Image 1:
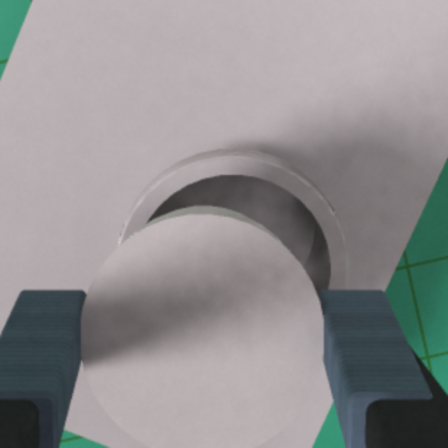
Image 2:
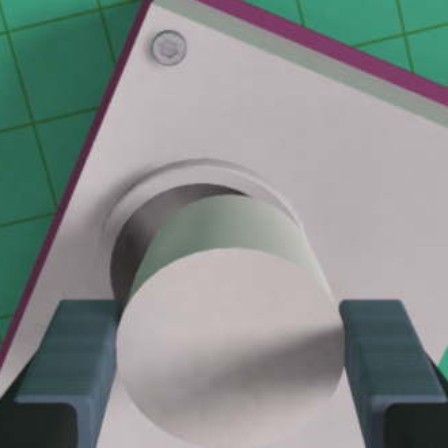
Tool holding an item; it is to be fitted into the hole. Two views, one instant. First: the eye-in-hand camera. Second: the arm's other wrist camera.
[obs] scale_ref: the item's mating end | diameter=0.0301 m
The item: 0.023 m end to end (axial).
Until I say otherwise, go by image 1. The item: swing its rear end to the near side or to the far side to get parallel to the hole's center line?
Far side
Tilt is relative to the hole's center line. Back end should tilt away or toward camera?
away
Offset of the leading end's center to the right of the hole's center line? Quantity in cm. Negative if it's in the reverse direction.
-0.45
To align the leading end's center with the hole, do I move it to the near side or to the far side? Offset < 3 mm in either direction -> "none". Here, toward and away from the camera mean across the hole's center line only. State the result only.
none
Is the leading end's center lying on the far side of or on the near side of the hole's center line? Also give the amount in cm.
0.18 cm to the far side
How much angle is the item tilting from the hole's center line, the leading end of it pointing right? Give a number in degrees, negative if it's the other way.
+1
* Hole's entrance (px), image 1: (232, 270)
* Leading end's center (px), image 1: (204, 294)
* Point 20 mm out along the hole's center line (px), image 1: (236, 320)
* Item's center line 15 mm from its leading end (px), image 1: (202, 320)
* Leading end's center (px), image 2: (229, 272)
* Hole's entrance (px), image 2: (202, 273)
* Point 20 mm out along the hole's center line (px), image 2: (198, 322)
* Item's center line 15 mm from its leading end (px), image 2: (230, 321)
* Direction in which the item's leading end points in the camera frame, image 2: [-0.01, -0.29, 0.96]
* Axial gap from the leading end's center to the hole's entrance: 0.49 cm
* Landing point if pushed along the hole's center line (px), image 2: (229, 261)
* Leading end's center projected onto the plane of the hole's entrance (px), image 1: (204, 282)
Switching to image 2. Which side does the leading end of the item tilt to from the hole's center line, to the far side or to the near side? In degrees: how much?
8° to the near side
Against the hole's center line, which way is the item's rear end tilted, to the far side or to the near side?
Far side
